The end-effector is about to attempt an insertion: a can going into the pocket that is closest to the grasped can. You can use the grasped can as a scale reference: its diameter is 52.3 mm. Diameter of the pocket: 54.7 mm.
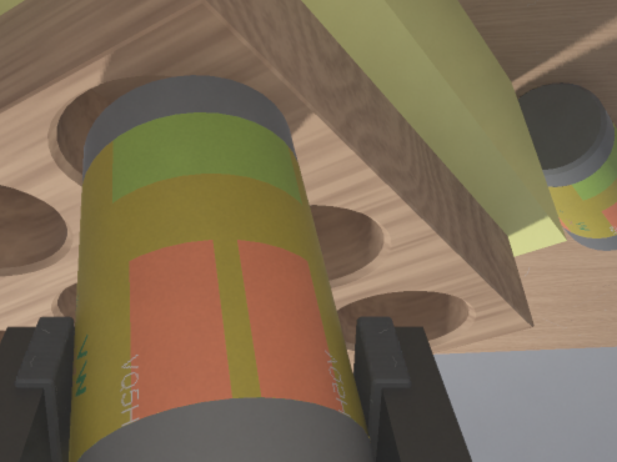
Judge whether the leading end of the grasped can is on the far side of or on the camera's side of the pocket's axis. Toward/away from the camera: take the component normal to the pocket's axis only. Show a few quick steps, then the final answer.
Leading end at [188, 150], pocket at [159, 148]
Gap along the axis ≈ 6.7 mm
Pushed straight in, it lands at [189, 129]
Its miss has a component of 19.3 px towards the camera
Scale that way ≈ 2.28 px/mm
Offset = 19.3 / 2.28 = 8.5 mm
Final answer: camera's side
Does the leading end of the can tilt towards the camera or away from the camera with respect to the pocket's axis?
away
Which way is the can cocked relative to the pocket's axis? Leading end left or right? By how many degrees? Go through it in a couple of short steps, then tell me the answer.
Leading end at [188, 150]
50 mm back along its center line: [206, 322]
If it were straight, that would be at [185, 344]
The difference has a component of 19.5 px right
At about 4.84 px/mm, that's 19.5 / 4.84 = 4.0 mm
Its rear end leans asin(4.0 / 50) = 5° that way, so its leading end points left
Final answer: left, 5 degrees
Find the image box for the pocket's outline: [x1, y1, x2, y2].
[56, 81, 261, 203]
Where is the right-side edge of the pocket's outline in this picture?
[261, 151]
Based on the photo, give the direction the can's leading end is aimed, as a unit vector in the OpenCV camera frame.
[-0.12, -0.63, 0.76]
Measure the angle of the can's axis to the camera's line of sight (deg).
44 degrees
